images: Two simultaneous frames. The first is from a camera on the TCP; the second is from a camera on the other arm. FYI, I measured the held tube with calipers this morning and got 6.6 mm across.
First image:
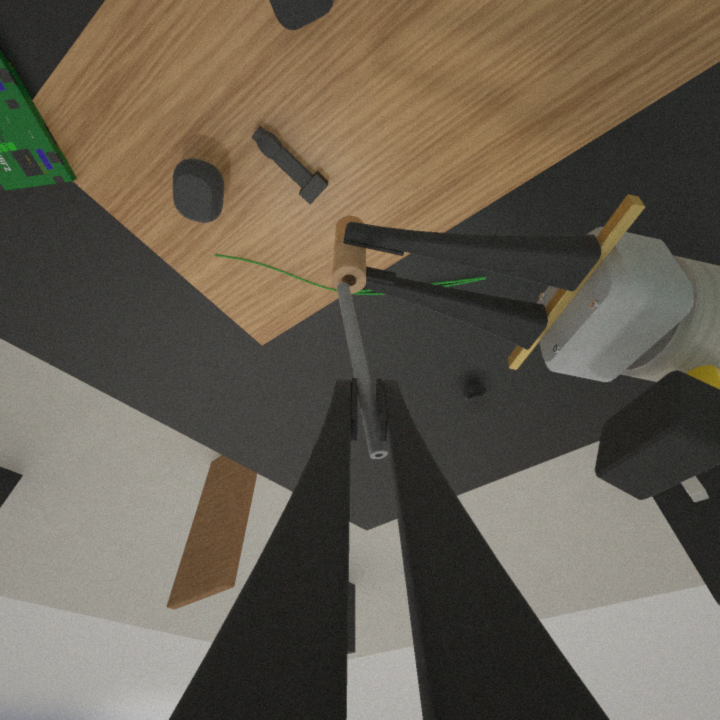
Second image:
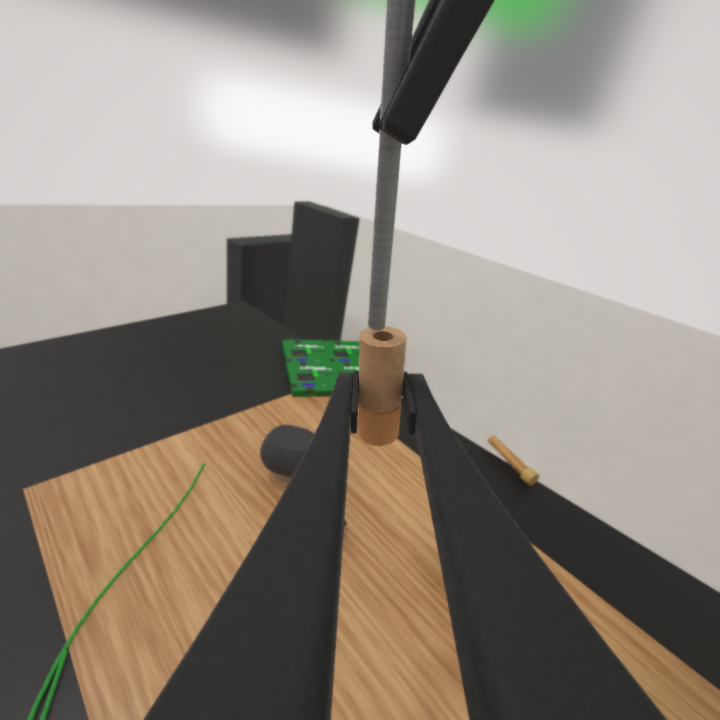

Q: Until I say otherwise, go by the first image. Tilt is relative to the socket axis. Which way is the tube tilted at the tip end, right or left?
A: Left
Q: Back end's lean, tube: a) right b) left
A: a
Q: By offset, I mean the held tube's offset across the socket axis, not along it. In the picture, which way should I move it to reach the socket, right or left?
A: right
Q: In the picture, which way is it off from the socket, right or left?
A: left
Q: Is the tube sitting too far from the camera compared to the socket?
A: Yes
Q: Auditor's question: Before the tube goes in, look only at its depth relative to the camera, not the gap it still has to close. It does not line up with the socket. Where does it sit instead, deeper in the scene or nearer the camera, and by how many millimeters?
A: Deeper in the scene, 2.2 mm
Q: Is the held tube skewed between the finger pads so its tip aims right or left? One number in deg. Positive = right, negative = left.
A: -10
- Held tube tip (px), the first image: (343, 287)
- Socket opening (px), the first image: (349, 280)
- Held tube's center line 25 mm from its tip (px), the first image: (350, 322)
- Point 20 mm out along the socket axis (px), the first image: (348, 307)
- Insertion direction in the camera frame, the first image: [0.00, -0.77, 0.63]
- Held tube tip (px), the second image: (376, 325)
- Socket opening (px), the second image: (383, 336)
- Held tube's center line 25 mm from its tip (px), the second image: (381, 263)
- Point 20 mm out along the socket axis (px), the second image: (385, 284)
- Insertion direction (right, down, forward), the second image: [-0.02, 0.86, 0.50]
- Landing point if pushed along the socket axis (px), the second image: (376, 332)
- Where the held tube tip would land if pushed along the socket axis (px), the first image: (343, 283)
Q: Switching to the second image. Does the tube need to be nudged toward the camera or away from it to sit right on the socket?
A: Toward it
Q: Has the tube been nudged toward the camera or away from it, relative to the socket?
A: Away from it
